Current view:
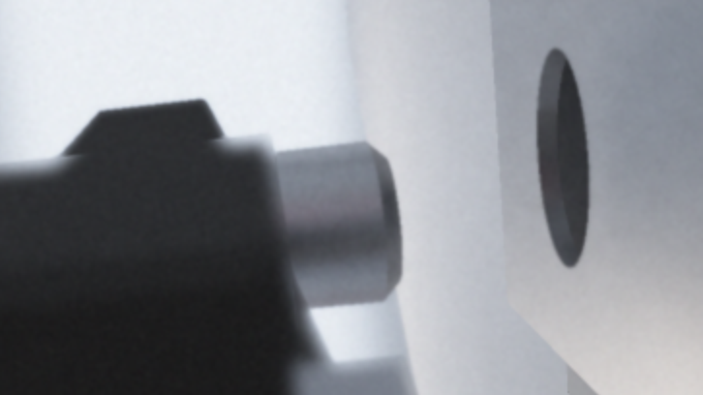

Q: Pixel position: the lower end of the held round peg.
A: (391, 219)

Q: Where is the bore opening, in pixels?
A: (560, 158)

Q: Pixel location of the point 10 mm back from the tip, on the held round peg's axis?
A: (302, 229)

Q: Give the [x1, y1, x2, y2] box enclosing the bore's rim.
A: [536, 48, 589, 268]

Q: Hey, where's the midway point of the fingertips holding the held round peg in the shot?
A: (170, 229)

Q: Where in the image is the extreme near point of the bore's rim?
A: (588, 153)

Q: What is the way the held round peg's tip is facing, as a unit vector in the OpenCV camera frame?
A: [0.99, -0.11, -0.10]

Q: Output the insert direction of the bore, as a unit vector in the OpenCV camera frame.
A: [0.98, -0.07, -0.17]

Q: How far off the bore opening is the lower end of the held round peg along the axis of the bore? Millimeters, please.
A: 17 mm

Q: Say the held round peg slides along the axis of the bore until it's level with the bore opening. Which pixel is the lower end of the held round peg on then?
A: (552, 207)

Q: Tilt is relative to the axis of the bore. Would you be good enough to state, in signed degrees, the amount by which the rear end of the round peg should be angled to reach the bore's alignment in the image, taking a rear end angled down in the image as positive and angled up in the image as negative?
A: -2°

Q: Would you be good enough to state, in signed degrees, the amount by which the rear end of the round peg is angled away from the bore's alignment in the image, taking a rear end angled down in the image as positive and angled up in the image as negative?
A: +2°

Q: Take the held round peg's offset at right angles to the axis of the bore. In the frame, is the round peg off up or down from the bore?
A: down

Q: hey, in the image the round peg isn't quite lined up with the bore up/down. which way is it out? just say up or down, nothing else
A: down

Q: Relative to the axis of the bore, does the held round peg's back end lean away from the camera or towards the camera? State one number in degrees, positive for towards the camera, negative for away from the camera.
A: 4

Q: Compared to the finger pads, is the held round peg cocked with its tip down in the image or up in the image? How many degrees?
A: 0°

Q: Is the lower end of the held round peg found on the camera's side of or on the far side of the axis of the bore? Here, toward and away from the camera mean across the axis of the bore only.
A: Far side

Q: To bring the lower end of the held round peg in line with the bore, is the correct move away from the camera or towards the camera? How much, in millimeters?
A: Towards, 6 mm
